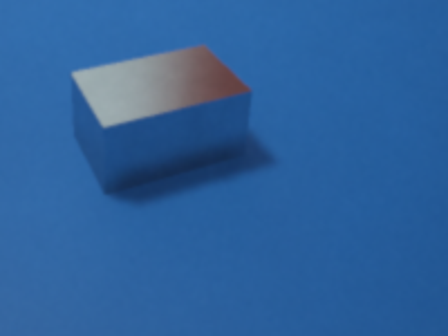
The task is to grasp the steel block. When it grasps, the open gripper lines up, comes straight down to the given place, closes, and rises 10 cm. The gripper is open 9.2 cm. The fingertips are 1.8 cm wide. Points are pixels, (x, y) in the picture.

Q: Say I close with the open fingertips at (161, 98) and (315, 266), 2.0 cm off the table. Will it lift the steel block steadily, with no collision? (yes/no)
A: no
